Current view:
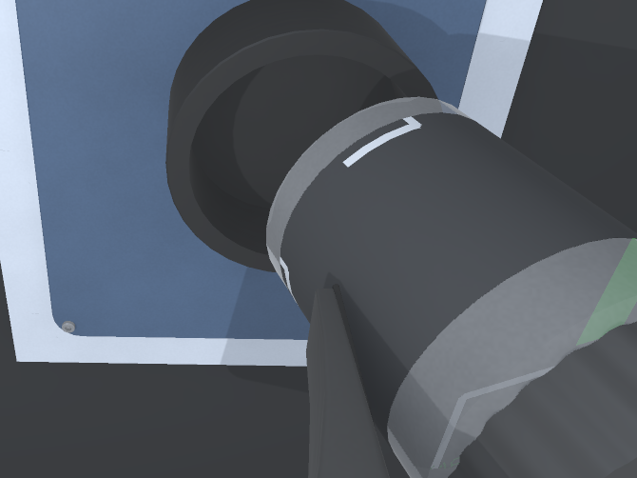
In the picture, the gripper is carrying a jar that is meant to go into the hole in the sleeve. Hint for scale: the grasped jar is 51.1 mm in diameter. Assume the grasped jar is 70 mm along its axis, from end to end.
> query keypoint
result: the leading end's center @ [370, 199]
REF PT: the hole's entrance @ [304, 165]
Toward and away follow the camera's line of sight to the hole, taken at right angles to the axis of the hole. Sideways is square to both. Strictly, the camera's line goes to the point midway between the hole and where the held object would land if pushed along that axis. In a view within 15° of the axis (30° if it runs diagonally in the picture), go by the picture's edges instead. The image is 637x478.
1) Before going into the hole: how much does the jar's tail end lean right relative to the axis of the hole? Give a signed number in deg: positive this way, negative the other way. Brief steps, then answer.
Leading end at [370, 199]
50 mm back along its center line: [547, 384]
If it were straight, that would be at [455, 383]
The difference has a component of 91.3 px right
At about 7.0 px/mm, that's 91.3 / 7.0 = 13.0 mm
Its tail end leans asin(13.0 / 50) = 15° that way, so its leading end points left
So: 15
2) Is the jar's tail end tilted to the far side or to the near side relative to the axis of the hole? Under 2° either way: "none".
Far side
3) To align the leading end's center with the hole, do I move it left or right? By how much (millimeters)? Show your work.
Leading end at [370, 199], hole at [304, 165]
Gap along the axis ≈ 18.2 mm
Pushed straight in, it lands at [351, 158]
Its miss has a component of 46.4 px right
Scale that way ≈ 4.23 px/mm
Offset = 46.4 / 4.23 = 11.0 mm
So: Left, 11.0 mm
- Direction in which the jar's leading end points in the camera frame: [-0.31, -0.53, 0.79]
